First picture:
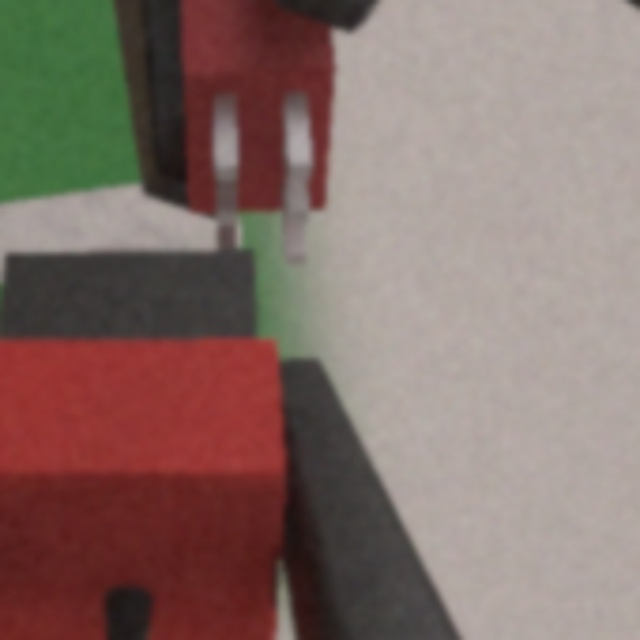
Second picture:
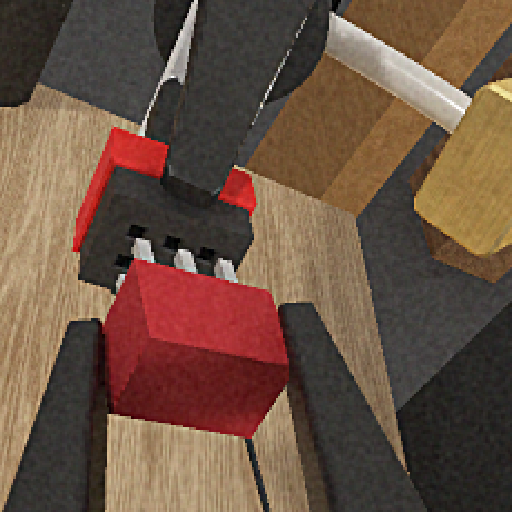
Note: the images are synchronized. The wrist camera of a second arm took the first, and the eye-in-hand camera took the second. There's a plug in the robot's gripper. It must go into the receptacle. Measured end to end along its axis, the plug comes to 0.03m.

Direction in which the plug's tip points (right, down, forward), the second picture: [-0.14, -0.62, 0.78]
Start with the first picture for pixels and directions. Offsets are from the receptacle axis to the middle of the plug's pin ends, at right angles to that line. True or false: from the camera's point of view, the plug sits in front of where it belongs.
False
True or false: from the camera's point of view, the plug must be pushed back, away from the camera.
False
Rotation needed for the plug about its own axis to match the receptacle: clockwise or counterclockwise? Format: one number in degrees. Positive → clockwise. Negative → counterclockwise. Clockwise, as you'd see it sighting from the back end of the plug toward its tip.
-1
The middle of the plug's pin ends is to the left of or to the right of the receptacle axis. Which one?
Right
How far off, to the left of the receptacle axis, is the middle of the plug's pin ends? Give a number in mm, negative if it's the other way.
-13.6
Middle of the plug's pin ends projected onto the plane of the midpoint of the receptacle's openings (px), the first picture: (271, 389)
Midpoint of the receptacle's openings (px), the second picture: (164, 259)
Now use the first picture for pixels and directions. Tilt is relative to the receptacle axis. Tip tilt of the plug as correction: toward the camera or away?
As correction, the tip should be tilted 8° toward the camera.
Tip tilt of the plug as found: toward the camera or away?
As found, the tip is tilted 8° away from the camera.
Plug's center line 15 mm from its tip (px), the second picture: (187, 327)
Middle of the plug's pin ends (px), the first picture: (262, 218)
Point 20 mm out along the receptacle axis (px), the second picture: (167, 317)
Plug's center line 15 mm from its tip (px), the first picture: (257, 121)
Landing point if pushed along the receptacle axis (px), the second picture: (169, 201)
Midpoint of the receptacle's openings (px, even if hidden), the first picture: (136, 361)
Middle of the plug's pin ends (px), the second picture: (173, 272)
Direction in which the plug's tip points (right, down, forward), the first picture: [-0.03, 0.80, -0.61]
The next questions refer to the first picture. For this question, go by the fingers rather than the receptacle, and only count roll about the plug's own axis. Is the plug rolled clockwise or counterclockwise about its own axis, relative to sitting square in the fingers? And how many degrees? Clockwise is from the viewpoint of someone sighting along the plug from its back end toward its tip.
Clockwise, 27 degrees
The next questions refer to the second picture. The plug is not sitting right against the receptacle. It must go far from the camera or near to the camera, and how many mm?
Far from the camera, by 14.3 mm.
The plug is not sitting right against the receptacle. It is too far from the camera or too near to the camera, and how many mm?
Too near to the camera, by 14.3 mm.
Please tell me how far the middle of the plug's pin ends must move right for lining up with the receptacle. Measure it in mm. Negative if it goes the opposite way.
-1.6
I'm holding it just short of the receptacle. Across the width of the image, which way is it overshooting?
To the right.
